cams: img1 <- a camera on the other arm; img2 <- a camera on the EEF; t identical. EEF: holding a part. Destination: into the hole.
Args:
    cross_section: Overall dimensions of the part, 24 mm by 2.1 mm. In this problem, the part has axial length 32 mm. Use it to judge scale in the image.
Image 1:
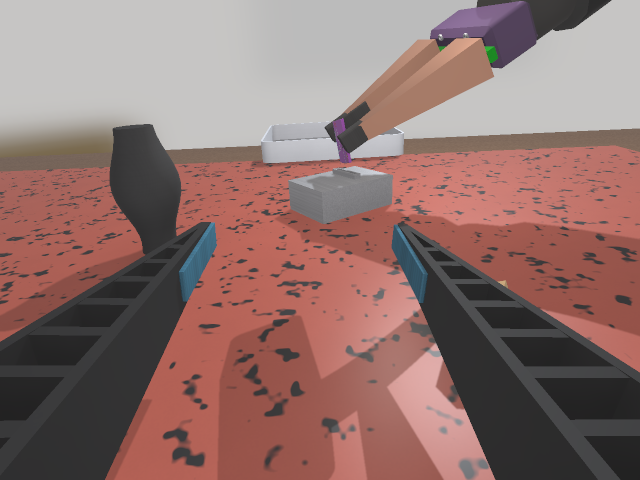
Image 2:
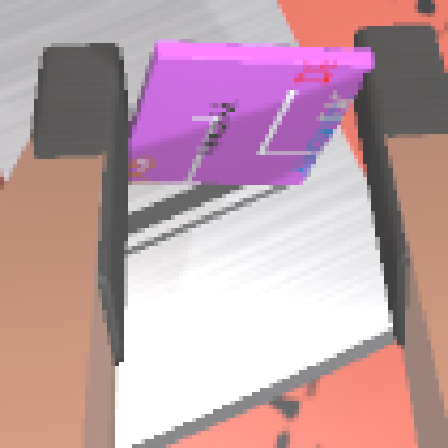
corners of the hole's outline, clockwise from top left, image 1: (335, 168), (337, 168), (357, 173), (354, 173)
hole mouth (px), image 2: (207, 191)

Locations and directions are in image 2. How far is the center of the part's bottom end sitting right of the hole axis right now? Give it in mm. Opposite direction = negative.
0.1

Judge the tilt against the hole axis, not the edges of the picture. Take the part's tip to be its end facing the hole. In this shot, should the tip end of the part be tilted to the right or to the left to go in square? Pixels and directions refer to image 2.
It should be tilted to the right.

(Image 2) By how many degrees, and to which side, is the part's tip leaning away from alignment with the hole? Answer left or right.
9.3 degrees, left

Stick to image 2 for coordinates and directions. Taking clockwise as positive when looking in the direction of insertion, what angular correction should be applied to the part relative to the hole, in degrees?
-21.0°
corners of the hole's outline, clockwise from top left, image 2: (118, 218), (286, 147), (295, 165), (126, 236)

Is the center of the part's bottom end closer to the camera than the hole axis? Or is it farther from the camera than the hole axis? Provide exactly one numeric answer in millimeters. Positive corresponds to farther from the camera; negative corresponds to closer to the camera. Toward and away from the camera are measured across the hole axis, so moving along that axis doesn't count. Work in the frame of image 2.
0.0
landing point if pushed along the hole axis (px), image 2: (208, 191)
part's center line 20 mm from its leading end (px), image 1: (340, 136)
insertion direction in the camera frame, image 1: [0.05, 0.91, 0.41]
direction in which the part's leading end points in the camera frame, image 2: [-0.25, 0.55, 0.80]

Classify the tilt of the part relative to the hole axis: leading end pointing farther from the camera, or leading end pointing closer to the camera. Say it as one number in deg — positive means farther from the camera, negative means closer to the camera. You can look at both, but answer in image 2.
-8.3
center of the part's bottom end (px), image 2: (209, 177)
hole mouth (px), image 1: (346, 171)
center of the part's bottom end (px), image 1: (345, 162)
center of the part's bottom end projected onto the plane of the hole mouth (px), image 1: (346, 170)

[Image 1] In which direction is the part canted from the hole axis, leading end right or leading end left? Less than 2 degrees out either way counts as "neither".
right

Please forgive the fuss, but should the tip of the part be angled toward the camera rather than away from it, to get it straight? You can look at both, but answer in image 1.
No

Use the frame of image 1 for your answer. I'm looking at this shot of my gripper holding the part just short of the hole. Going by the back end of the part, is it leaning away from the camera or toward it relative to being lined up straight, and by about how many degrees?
Away from the camera, 7.9°
